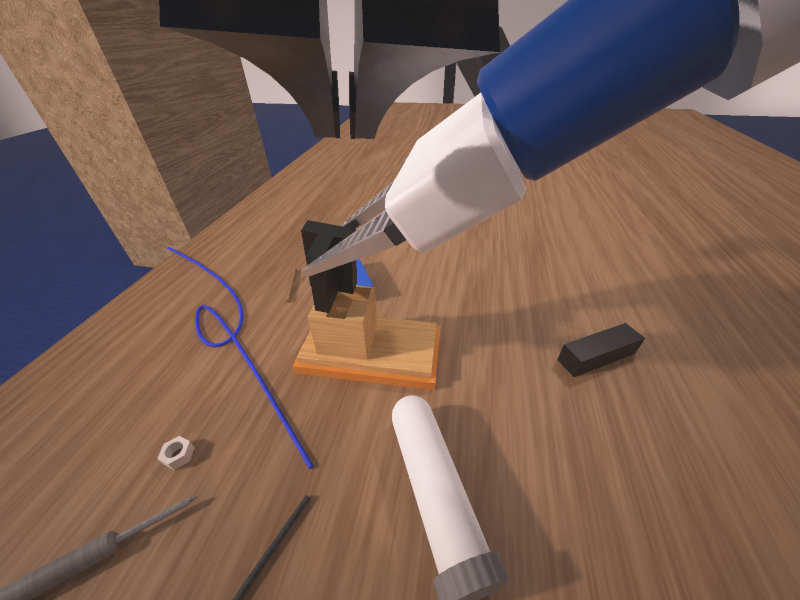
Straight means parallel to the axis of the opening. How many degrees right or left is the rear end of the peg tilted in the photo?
3° right.
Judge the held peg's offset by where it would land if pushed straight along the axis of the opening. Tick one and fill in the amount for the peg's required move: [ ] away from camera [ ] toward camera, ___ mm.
Away from camera, 2 mm
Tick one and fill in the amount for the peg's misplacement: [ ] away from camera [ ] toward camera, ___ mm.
Toward camera, 2 mm
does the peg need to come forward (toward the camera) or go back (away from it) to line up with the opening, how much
back, 2 mm
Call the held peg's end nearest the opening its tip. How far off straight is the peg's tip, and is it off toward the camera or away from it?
10°, away from the camera
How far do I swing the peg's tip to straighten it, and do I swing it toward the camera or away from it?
10°, toward the camera
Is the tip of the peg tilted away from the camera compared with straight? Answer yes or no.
yes
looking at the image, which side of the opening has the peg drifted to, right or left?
left
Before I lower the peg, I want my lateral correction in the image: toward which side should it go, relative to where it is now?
The right.
